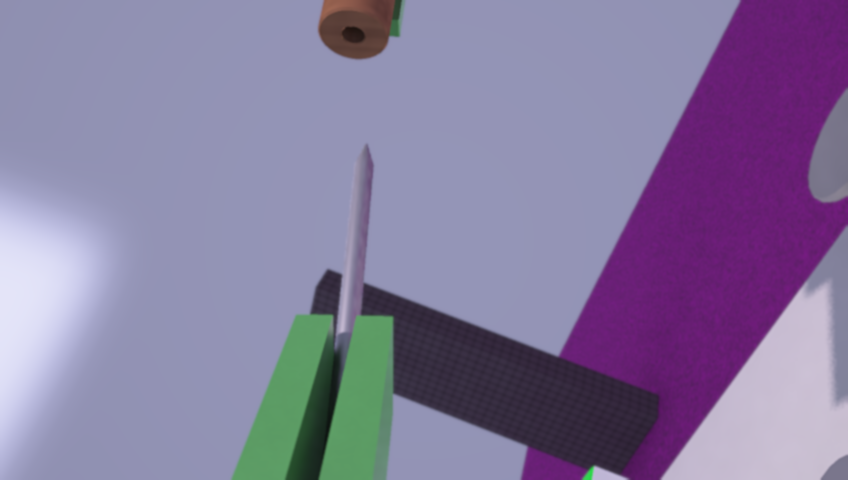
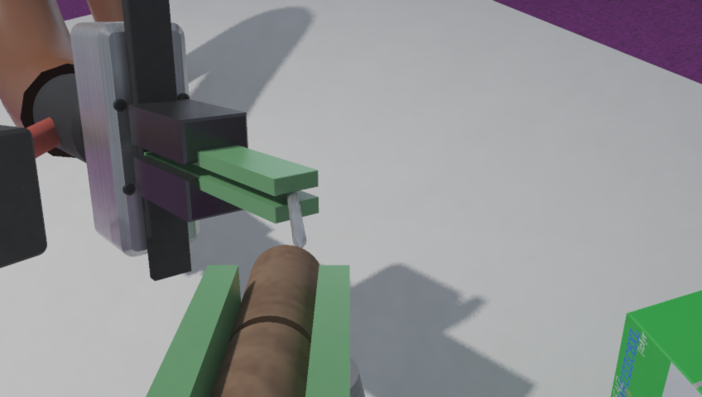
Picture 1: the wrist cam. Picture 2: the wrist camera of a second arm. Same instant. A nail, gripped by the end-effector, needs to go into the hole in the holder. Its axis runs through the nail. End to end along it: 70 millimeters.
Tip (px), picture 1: (366, 144)
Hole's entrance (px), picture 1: (353, 35)
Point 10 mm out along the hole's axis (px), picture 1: (345, 75)
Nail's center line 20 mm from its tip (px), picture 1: (357, 235)
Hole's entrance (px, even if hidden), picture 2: (287, 276)
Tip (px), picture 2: (300, 248)
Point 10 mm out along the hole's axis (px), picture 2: (292, 253)
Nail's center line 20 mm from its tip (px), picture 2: (296, 220)
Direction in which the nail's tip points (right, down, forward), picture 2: [0.13, 0.28, -0.95]
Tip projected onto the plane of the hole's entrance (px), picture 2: (291, 303)
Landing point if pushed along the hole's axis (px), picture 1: (383, 39)
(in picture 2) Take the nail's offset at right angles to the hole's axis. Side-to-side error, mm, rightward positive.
1.7 mm
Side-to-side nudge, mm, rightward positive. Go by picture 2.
-1.7 mm
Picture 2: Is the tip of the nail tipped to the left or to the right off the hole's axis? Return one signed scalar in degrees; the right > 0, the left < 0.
7
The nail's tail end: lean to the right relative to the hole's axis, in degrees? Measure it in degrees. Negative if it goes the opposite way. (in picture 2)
-7
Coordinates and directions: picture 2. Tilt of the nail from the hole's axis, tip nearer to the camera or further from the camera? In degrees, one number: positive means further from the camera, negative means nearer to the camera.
-5
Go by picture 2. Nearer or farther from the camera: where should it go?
nearer
